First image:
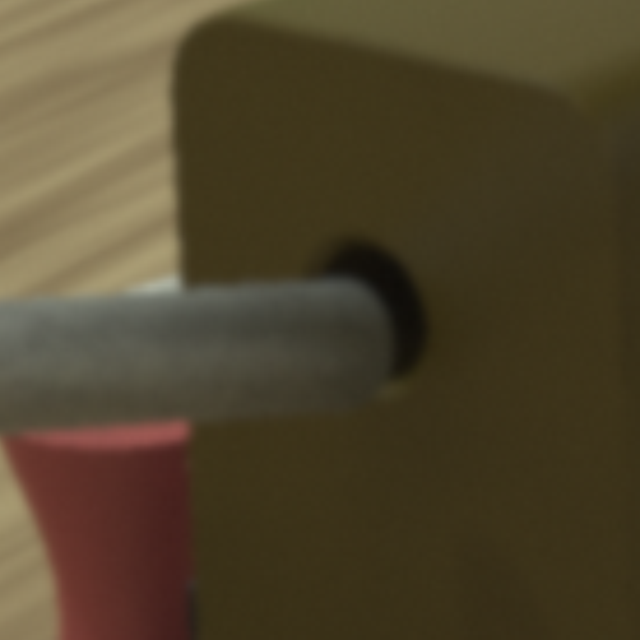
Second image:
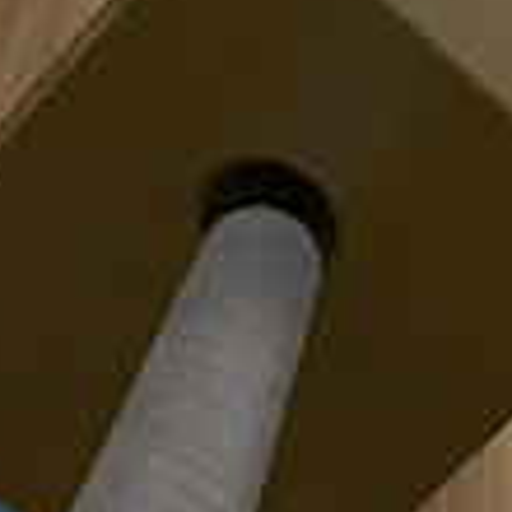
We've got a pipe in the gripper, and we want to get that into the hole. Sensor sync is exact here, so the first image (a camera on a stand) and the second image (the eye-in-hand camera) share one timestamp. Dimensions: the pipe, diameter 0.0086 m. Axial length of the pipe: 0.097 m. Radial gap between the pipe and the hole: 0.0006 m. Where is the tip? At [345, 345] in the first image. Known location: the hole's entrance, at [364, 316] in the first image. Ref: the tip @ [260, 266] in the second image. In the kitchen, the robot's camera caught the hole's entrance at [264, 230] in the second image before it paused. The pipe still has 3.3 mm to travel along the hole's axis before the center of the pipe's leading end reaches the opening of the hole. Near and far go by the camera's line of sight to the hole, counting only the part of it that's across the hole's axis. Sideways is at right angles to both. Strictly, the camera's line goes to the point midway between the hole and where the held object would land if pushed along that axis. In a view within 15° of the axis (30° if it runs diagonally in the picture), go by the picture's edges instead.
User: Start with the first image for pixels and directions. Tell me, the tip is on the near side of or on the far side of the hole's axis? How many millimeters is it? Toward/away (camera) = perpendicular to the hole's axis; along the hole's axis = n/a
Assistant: 0.7 mm to the near side

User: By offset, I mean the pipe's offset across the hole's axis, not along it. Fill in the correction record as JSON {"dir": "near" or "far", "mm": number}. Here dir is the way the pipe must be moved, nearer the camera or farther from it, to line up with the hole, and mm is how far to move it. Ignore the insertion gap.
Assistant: {"dir": "far", "mm": 0.7}

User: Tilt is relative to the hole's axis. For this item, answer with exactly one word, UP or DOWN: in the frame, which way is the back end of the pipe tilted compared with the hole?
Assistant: UP

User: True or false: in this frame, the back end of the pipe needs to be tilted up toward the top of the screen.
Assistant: False

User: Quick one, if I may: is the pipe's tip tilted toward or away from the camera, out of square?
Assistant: Away

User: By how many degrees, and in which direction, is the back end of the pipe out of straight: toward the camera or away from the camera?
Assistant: 4°, toward the camera

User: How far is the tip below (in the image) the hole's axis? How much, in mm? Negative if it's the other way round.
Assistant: 1.3

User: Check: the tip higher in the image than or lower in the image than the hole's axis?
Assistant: Lower

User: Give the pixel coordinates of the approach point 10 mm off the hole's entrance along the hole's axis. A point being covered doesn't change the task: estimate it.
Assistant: [264, 357]

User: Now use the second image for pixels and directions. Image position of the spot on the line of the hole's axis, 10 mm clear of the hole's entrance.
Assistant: [235, 286]

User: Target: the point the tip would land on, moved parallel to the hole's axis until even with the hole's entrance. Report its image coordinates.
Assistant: [270, 248]

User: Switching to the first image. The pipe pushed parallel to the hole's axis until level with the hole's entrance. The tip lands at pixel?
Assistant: [378, 331]

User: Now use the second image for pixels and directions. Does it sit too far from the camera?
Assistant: Yes.

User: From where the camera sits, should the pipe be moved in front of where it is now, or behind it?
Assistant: in front
